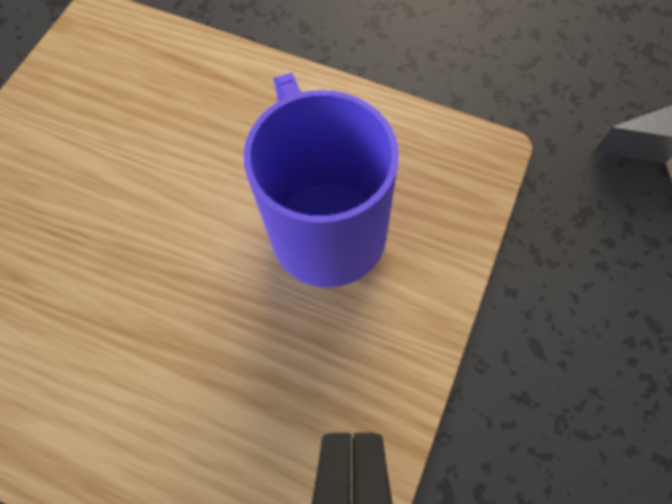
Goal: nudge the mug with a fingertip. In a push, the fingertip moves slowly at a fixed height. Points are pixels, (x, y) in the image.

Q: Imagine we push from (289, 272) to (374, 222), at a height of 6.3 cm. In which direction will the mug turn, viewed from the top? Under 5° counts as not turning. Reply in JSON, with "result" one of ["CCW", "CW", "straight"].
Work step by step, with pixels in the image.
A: In the image, it goes mostly right.
The center of mass is at (323, 196). Projected to the push's height, it's at (321, 178).
The push's line passes below the center of mass.
Pushing right, below the center of mass, turns it counterclockwise.
Answer: {"result": "CCW"}
